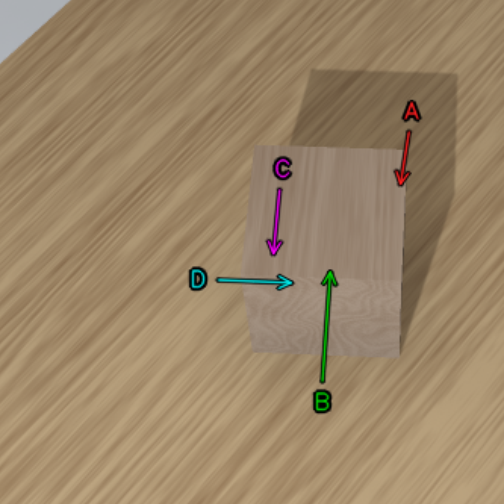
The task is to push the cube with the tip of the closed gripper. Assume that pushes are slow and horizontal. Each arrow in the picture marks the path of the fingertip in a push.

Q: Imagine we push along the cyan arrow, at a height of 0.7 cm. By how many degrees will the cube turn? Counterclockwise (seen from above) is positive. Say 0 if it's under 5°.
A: 0
